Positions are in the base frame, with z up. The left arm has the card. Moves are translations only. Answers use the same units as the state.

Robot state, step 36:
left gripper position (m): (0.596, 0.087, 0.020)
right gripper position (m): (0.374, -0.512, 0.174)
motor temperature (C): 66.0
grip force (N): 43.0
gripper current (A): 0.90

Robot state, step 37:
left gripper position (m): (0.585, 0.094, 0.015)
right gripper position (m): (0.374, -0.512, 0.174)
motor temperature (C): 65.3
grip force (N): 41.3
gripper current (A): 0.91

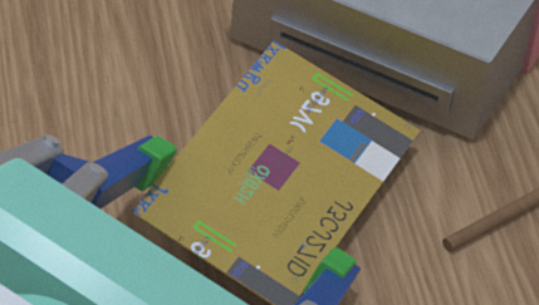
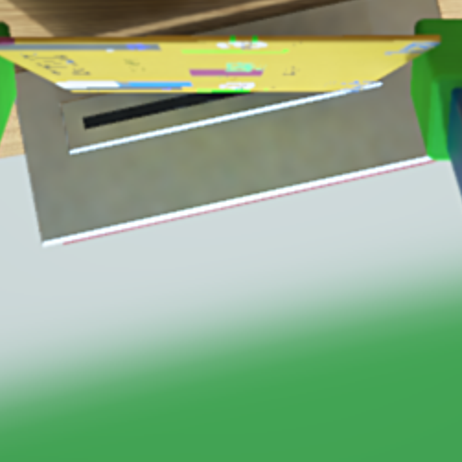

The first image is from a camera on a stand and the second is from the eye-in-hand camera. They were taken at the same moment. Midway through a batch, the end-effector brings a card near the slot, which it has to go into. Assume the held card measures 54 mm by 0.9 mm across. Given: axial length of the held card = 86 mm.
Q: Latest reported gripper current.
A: 0.91 A
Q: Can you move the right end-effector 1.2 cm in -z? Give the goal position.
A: (0.374, -0.512, 0.162)
